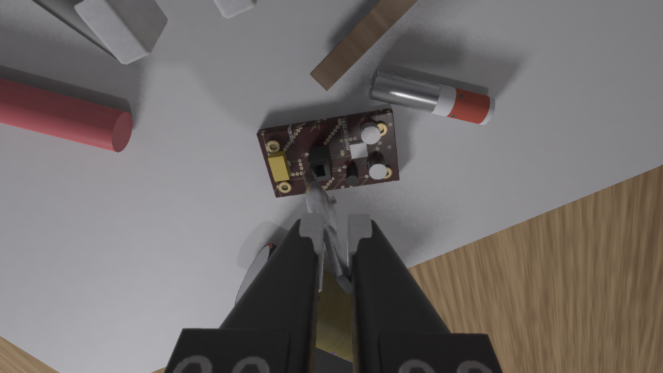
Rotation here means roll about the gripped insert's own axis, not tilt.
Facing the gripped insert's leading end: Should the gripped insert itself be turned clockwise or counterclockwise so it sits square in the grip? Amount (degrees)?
counterclockwise, 30.9°
